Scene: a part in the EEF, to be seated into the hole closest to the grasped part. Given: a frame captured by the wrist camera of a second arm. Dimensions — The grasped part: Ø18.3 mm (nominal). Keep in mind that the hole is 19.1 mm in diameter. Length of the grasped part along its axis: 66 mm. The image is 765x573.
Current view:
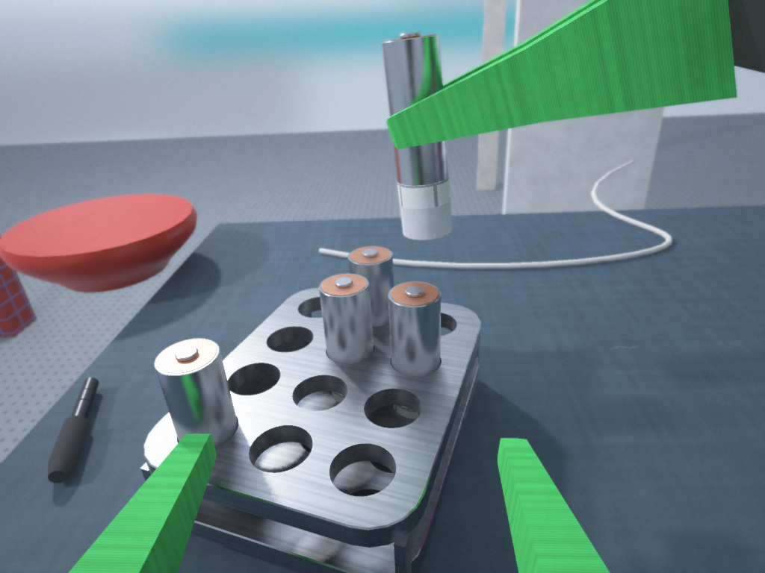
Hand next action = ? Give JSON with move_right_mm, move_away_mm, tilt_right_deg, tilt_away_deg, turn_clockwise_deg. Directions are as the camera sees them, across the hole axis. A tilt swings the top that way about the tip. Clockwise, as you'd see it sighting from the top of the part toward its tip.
{"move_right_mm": 2.3, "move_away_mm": 3.3, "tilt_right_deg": 4, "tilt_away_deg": -1, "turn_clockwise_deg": 0}
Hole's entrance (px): (433, 323)
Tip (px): (427, 231)
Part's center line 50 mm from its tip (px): (414, 88)
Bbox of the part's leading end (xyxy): [403, 222, 452, 240]
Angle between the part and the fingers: 76°
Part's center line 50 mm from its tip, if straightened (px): (426, 87)
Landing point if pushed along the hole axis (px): (428, 328)
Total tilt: 5°
